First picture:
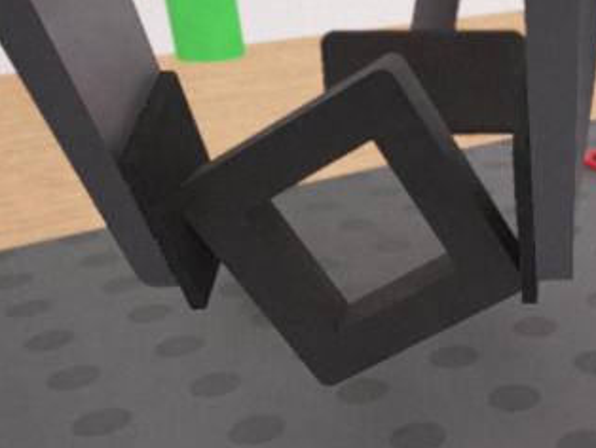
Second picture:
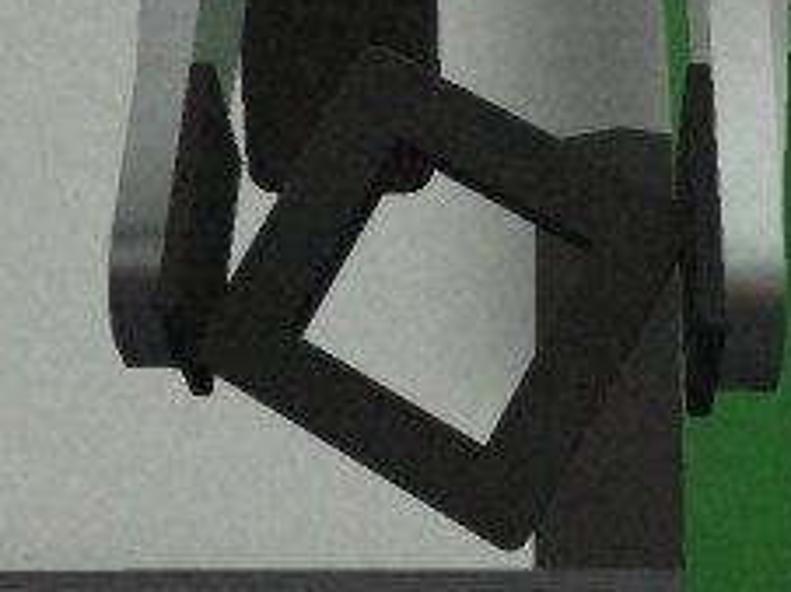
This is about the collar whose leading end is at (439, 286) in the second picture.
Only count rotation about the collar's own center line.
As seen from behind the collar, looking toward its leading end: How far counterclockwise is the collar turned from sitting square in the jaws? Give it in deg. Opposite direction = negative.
28.1
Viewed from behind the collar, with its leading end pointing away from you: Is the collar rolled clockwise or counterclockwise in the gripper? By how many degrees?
counterclockwise, 28.1°
